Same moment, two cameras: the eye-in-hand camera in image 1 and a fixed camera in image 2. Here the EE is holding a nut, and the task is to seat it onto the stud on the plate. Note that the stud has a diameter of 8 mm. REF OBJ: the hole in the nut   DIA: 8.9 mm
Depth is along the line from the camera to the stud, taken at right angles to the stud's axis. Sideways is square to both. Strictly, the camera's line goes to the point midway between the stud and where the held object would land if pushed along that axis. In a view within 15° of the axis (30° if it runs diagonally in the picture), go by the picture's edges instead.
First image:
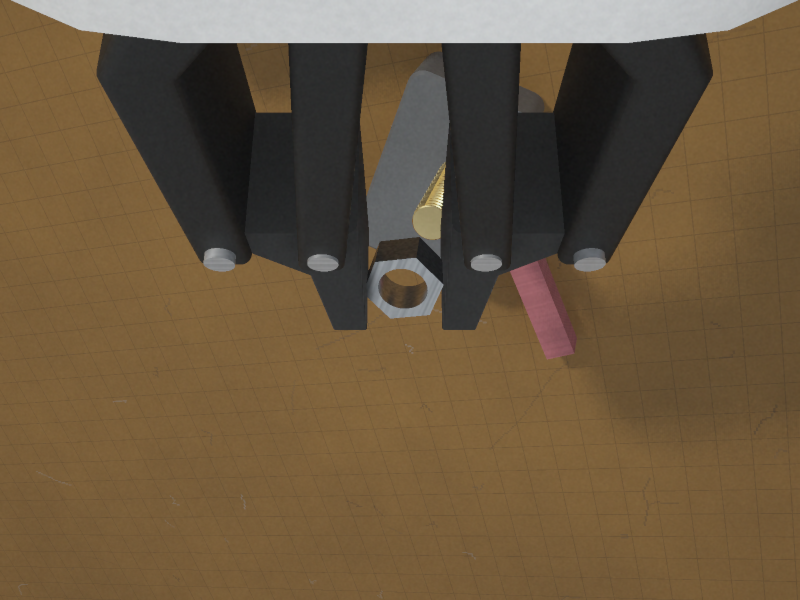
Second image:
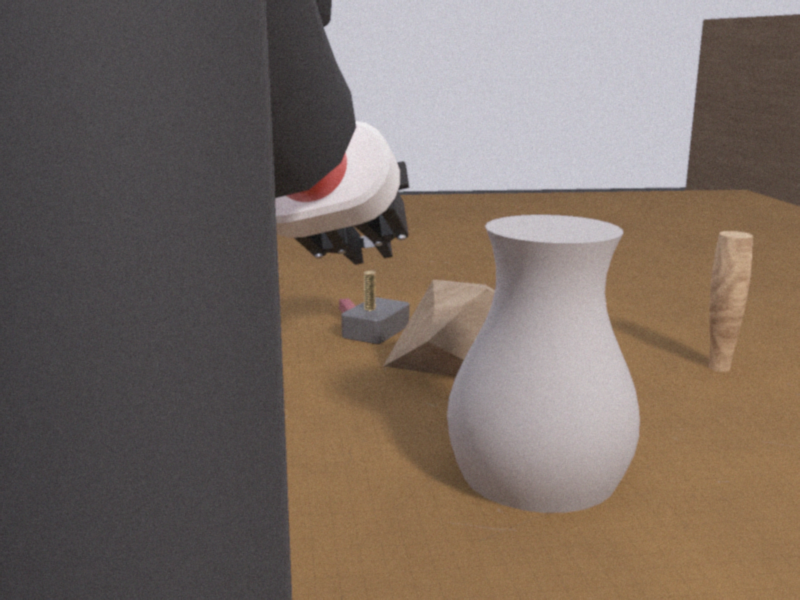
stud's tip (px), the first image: [430, 223]
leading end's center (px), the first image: [406, 266]
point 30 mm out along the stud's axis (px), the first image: [390, 298]
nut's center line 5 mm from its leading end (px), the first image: [403, 283]
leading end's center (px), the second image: [370, 246]
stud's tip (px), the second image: [369, 272]
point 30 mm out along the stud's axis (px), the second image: [369, 227]
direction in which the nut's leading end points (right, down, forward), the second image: [0.12, 0.98, 0.16]
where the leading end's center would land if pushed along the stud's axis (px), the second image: [370, 272]
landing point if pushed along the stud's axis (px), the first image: [428, 226]

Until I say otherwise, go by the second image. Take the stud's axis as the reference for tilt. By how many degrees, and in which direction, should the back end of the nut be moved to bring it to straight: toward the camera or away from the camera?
7.8°, toward the camera

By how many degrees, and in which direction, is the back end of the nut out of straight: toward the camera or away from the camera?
7.8°, away from the camera

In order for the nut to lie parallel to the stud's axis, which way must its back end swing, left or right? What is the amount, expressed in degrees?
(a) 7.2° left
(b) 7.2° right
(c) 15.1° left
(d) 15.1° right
b

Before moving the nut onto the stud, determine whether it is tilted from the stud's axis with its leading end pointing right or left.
right

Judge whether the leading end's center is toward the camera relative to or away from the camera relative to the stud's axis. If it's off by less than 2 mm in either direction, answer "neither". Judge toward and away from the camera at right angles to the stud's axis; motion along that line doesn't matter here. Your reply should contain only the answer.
neither

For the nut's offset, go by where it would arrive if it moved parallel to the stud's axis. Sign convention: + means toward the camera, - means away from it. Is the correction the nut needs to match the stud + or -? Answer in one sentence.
The correction is +.

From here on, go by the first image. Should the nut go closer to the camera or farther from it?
Closer

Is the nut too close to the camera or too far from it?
Too far
